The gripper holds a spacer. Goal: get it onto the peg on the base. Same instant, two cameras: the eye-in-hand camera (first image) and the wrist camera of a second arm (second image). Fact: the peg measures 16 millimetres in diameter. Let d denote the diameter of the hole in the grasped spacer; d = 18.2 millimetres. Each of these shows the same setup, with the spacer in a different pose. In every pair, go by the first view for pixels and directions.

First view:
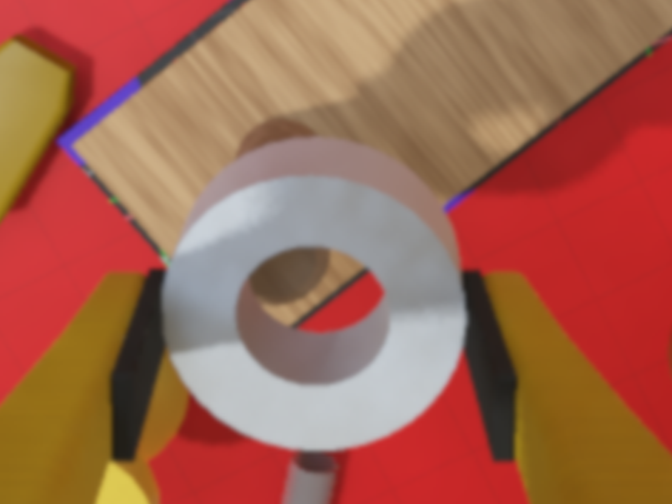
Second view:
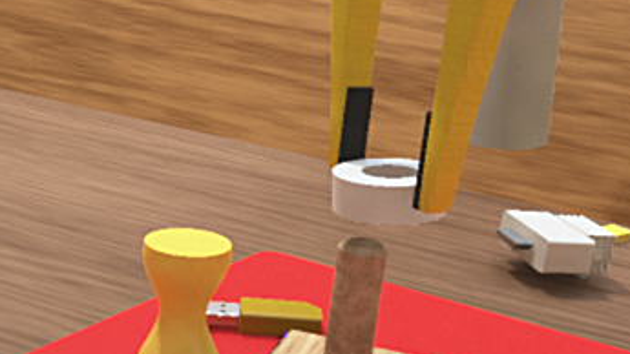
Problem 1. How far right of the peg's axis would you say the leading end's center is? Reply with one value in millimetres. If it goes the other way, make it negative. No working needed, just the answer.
6.1

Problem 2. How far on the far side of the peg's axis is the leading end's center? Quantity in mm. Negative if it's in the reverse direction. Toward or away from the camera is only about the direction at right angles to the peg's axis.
-3.6

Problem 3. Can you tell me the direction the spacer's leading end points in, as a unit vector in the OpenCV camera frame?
[0.05, -0.26, 0.97]

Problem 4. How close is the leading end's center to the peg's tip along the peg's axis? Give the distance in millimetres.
12.7 mm

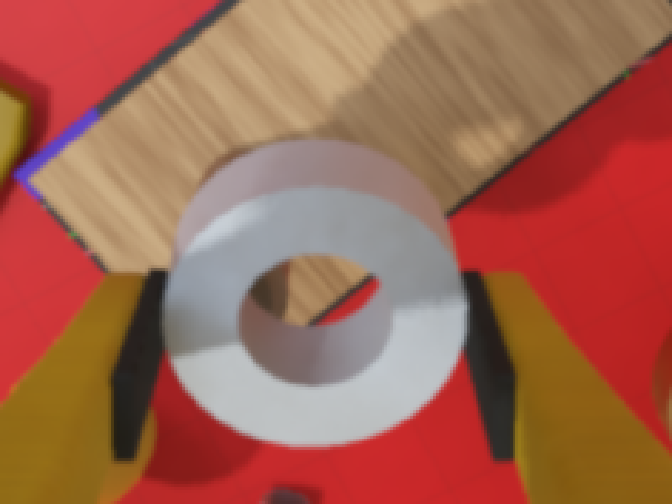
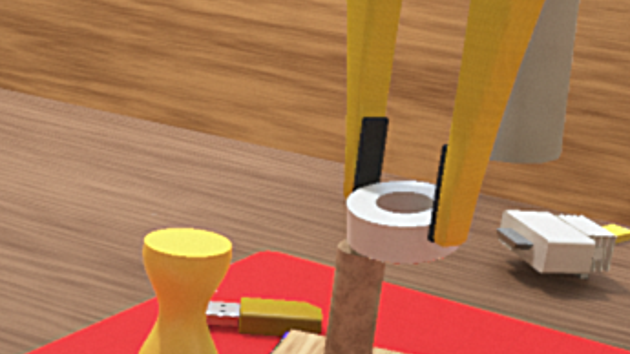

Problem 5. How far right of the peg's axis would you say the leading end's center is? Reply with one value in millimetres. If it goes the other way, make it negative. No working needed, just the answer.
10.5

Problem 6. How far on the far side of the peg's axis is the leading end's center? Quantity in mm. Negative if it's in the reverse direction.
-7.9

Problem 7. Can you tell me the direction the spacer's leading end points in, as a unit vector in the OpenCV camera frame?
[-0.04, -0.34, 0.94]

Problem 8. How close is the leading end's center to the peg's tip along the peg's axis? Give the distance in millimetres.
4.5 mm

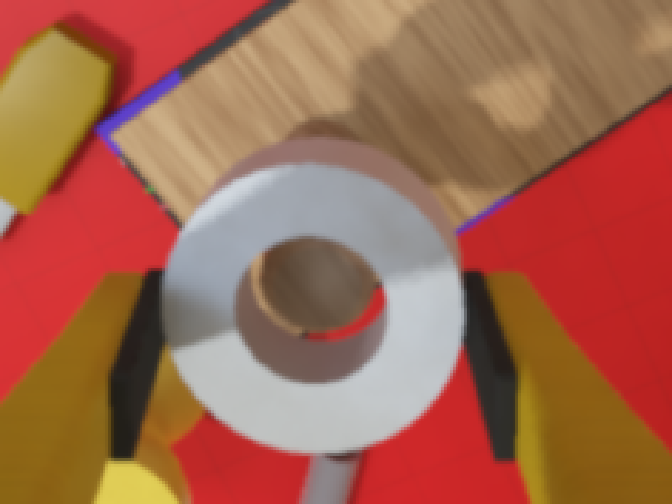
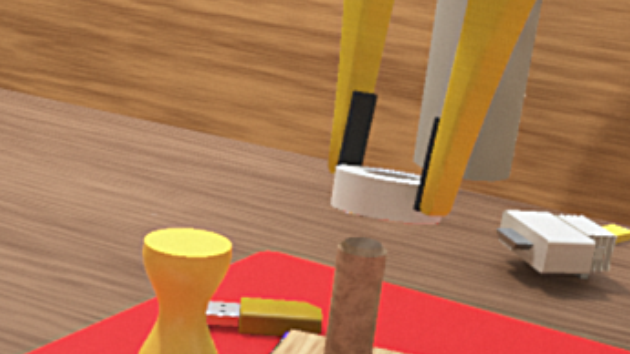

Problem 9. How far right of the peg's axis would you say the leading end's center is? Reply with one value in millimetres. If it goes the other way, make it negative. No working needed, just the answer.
0.5

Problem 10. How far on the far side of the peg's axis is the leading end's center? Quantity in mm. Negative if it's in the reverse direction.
-7.2

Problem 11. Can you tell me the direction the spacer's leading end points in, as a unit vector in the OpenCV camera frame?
[0.09, -0.15, 0.98]

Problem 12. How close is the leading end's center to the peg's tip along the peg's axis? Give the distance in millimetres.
9.6 mm

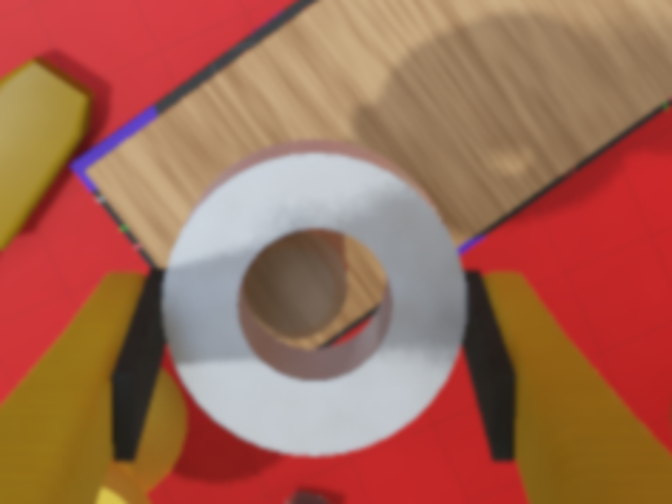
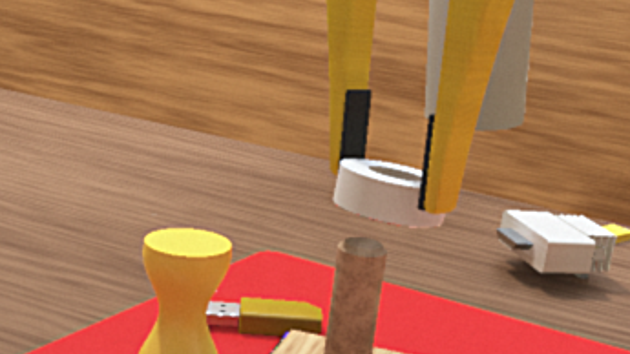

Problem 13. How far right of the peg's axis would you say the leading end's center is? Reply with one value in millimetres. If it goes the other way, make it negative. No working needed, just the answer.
3.1

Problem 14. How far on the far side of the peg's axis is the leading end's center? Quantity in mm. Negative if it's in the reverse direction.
-5.7

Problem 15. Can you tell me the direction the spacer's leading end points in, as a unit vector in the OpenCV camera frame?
[-0.02, -0.03, 1.00]

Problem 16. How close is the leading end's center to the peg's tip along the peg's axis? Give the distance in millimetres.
11.1 mm

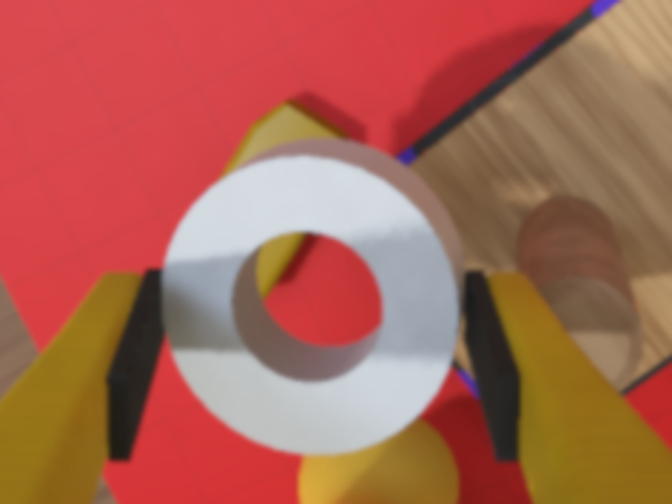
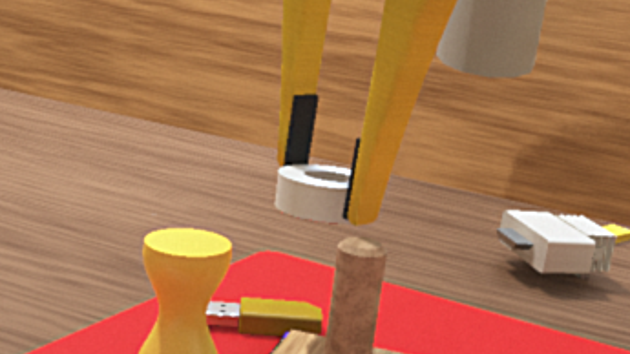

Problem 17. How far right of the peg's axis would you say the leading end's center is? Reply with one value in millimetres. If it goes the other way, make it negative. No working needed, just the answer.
-32.4

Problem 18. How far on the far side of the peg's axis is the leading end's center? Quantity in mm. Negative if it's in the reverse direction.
-2.5

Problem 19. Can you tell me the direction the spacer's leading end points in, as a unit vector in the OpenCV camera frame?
[0.19, -0.07, 0.98]

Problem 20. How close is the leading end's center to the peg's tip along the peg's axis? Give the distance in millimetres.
0.8 mm
